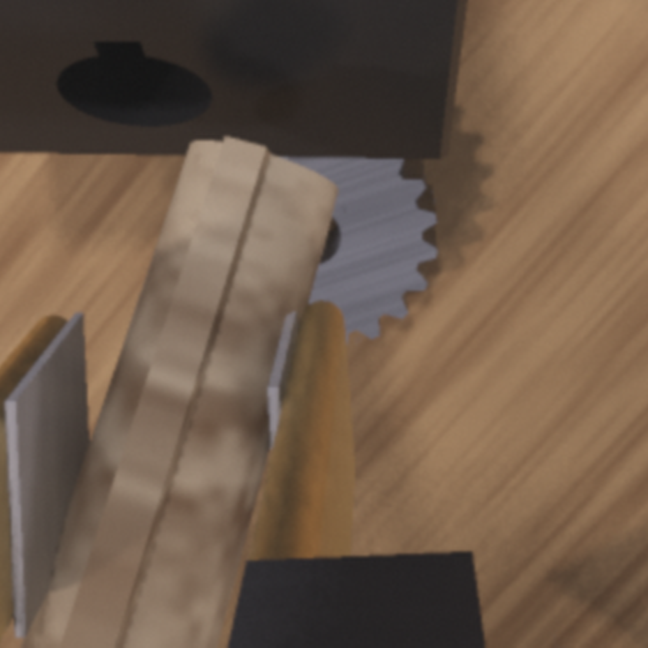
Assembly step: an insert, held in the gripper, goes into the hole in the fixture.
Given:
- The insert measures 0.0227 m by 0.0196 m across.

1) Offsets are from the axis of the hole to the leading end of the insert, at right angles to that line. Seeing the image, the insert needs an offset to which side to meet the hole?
The left

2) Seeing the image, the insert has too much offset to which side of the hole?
The right

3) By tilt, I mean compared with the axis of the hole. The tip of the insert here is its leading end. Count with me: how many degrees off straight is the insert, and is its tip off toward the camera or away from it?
13.5 degrees, toward the camera.

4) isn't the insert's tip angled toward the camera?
yes

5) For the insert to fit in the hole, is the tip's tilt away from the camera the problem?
No

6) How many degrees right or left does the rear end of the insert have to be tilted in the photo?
12.4° right.

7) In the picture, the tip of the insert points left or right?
right
